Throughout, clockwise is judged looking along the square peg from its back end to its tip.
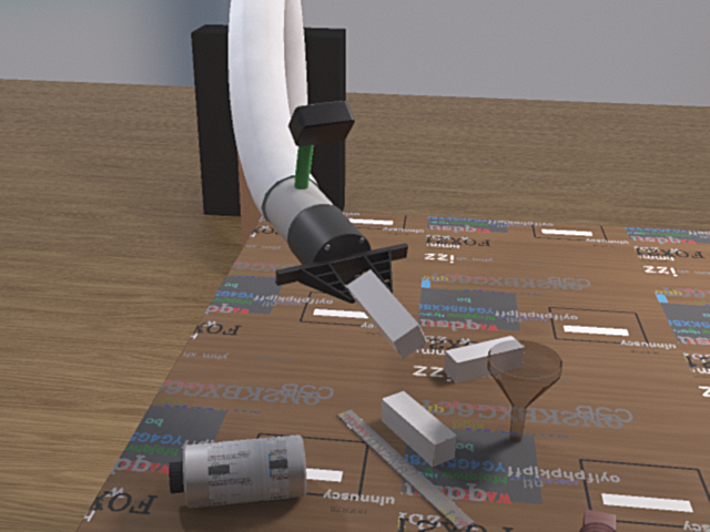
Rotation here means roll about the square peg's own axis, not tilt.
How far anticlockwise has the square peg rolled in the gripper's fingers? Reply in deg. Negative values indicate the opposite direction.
-28

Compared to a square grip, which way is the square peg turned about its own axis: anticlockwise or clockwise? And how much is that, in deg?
28° clockwise
